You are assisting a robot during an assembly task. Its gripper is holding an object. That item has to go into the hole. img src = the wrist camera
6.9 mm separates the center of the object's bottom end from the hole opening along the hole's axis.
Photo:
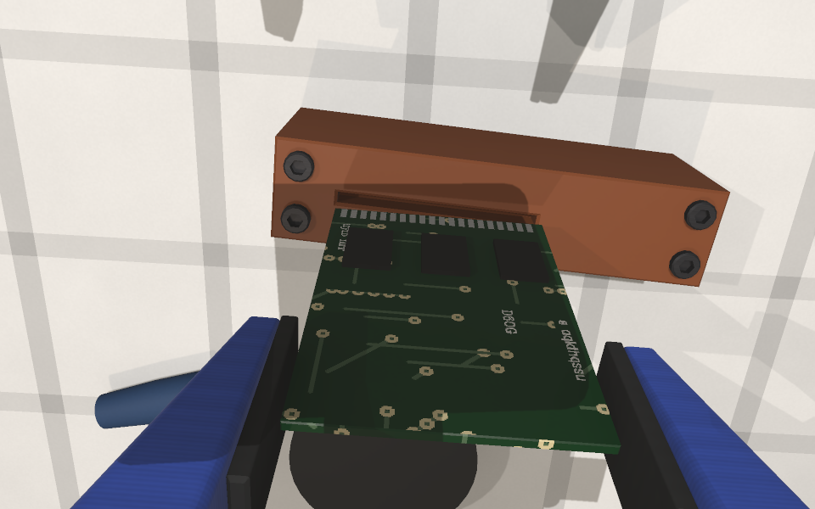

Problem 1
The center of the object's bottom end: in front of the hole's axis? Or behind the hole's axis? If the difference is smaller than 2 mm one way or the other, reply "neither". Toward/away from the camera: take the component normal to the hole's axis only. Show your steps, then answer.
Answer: Leading end at [438, 219], hole at [437, 209]
Gap along the axis ≈ 6.9 mm
Pushed straight in, it lands at [437, 208]
Its miss has a component of 1.0 px toward the viewer
Scale that way ≈ 4.35 px/mm
Offset = 1.0 / 4.35 = 0.2 mm
Answer: neither

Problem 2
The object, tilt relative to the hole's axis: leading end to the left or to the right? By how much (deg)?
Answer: 1° right

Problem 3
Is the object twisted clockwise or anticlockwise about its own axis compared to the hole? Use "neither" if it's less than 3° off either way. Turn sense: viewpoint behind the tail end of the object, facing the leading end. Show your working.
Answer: Across its leading end, its midline runs from [336, 211] to [539, 227]
Matched to the hole, that would run from [336, 207] to [539, 231]
So it's rolled about 2° anticlockwise
Answer: neither

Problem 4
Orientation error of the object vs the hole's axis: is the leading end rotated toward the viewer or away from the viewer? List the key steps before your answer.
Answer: If it were straight, the object would be seen about 20° from end-on
It's seen about 27° from end-on
Its tail end leans 27 - 20 = 7° away from the viewer, so its leading end points toward the viewer
Answer: toward
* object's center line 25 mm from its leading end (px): [442, 283]
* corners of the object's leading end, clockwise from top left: [336, 207], [540, 224], [539, 231], [336, 214]
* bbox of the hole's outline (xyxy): [336, 192, 537, 226]
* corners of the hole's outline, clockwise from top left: [337, 192], [537, 216], [535, 226], [336, 203]
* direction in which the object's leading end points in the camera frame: [0.02, -0.50, 0.87]
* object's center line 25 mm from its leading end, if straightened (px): [443, 268]
